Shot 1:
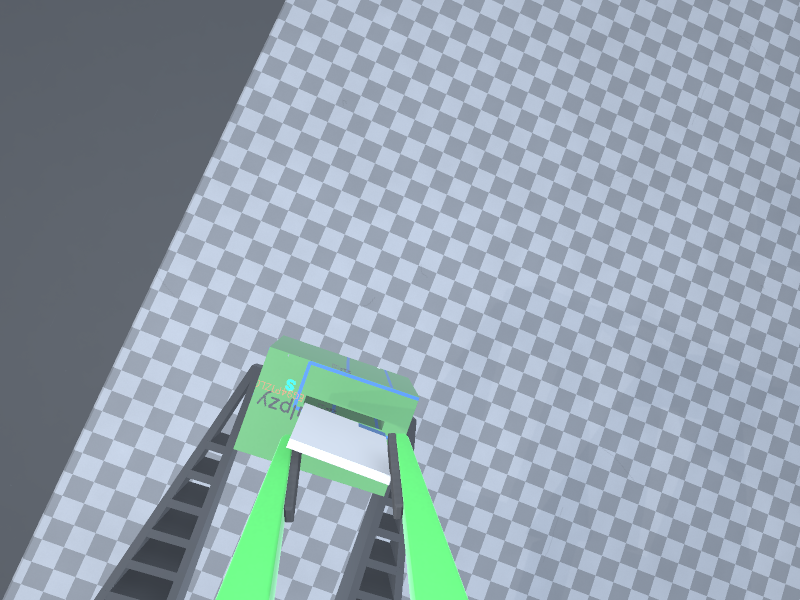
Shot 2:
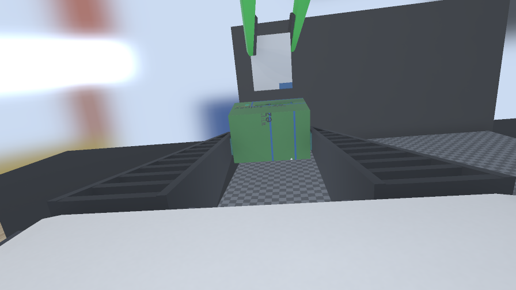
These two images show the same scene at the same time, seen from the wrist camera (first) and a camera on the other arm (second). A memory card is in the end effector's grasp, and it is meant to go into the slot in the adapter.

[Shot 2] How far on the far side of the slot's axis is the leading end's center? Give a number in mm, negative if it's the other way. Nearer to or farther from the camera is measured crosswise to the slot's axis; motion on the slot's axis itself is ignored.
0
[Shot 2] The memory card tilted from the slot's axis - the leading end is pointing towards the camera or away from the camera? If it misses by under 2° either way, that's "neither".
neither
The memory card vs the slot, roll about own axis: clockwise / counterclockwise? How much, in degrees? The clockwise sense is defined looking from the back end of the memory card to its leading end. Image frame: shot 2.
Clockwise, 2°
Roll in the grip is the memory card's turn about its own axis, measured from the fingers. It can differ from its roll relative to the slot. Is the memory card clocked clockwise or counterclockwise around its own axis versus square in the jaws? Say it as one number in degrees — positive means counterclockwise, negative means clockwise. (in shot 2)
-21
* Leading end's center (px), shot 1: (343, 421)
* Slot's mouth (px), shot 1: (344, 412)
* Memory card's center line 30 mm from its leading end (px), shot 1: (340, 459)
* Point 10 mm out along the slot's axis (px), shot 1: (343, 422)
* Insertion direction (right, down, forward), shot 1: [-0.09, -0.04, 0.99]
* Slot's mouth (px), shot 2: (274, 104)
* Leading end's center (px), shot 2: (273, 89)
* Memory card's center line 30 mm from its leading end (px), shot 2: (269, 38)
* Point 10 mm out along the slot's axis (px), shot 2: (273, 88)
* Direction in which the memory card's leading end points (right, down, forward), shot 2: [0.09, 0.92, 0.39]
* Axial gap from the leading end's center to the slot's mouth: 9 mm
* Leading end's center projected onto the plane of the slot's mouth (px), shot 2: (274, 104)
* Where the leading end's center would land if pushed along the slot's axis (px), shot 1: (344, 412)
